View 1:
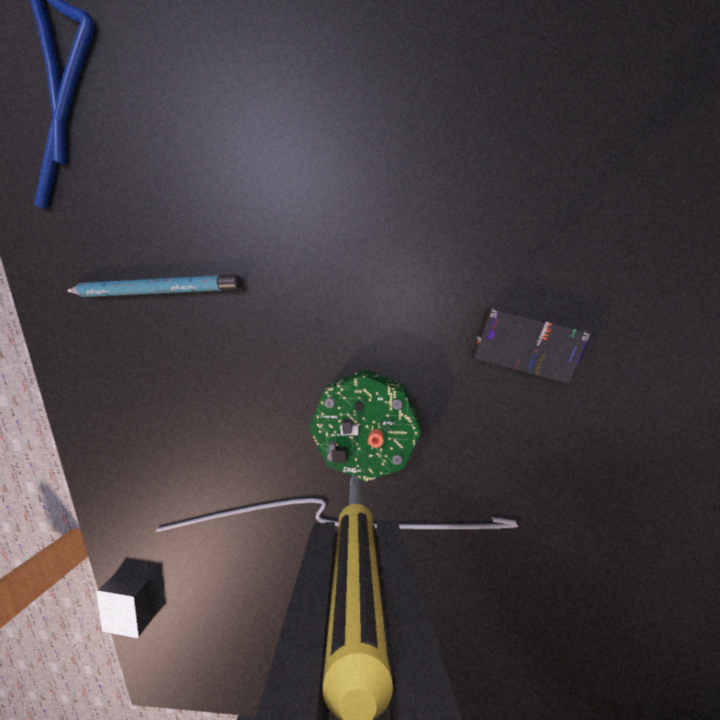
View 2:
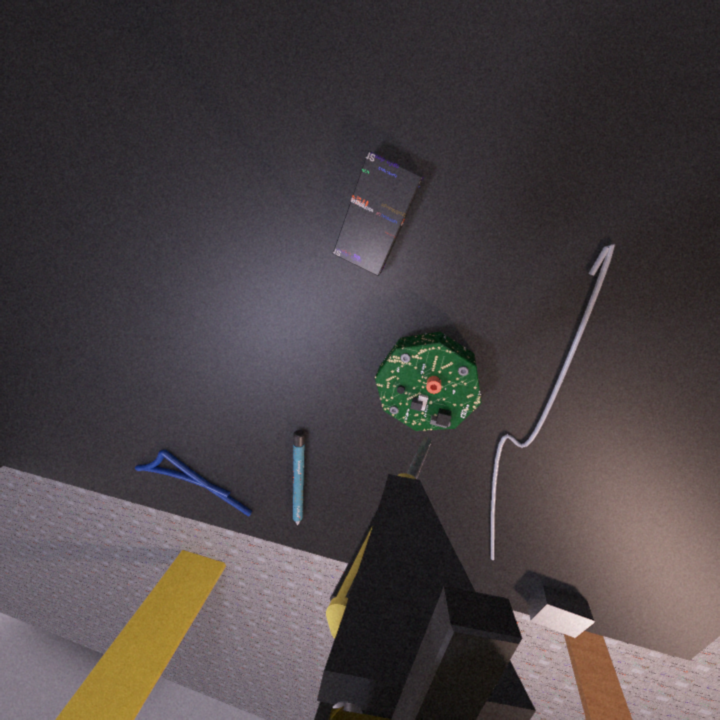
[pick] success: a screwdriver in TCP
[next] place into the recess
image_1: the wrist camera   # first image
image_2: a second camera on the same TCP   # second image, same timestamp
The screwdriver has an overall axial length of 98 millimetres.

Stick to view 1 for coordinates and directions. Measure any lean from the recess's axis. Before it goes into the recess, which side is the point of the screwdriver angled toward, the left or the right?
It's angled toward the left.
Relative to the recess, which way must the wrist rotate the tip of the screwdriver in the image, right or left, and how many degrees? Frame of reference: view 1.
Right, 6.1 degrees
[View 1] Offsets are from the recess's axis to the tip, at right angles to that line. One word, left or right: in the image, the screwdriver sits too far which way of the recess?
left
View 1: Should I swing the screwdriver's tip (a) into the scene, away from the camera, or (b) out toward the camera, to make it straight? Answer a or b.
b
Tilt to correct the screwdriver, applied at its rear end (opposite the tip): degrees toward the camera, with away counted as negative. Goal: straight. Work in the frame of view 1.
-12.9°
